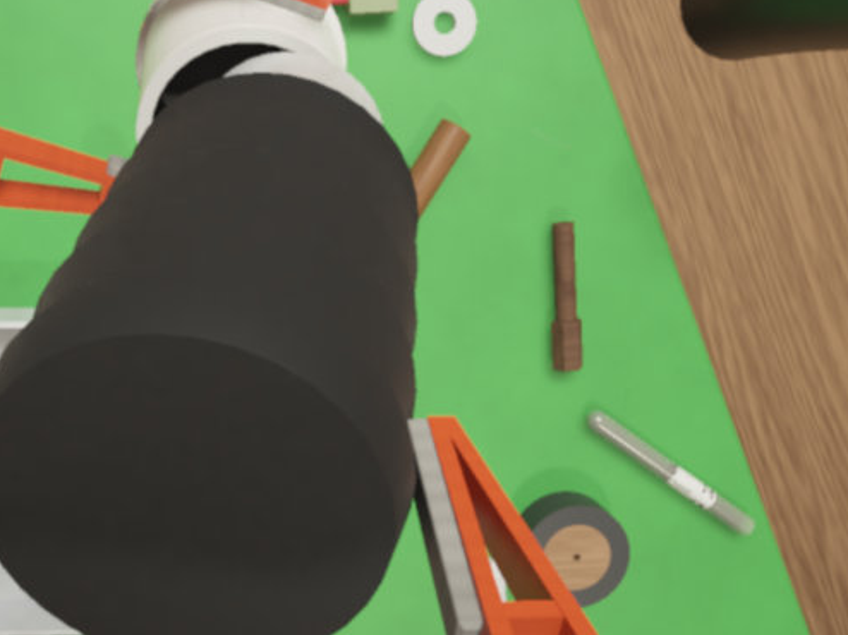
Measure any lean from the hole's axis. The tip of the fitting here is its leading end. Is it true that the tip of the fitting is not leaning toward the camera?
Yes

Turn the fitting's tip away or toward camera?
toward

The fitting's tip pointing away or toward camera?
away

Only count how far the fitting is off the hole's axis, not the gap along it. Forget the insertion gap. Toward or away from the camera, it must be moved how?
Toward the camera

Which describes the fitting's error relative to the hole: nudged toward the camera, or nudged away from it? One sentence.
It's nudged away from the camera.

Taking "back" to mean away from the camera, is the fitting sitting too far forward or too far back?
too far back

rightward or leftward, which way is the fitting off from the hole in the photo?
rightward

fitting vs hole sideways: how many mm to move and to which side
7 mm, left

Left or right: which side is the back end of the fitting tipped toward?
Left

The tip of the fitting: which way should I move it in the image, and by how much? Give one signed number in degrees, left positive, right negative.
10°
